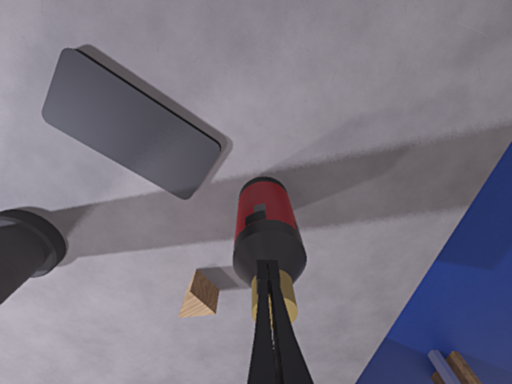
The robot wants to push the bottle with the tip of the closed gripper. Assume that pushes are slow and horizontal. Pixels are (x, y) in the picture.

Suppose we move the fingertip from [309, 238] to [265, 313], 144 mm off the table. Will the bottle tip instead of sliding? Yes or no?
Yes
